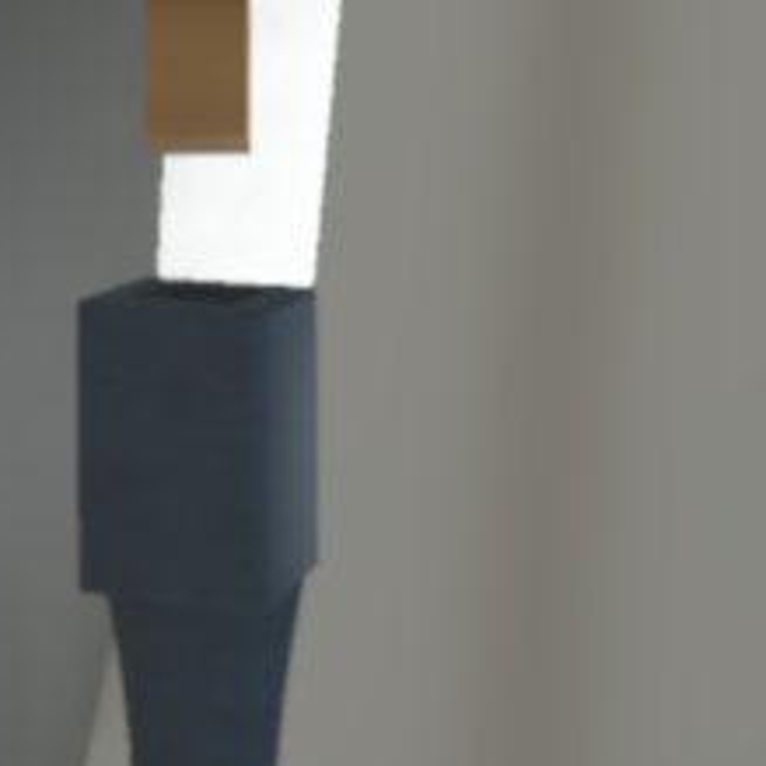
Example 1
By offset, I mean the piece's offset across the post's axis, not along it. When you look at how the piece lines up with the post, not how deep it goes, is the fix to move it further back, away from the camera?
Yes
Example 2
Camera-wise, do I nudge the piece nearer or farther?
farther
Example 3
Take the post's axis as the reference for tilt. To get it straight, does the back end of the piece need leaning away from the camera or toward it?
Toward the camera
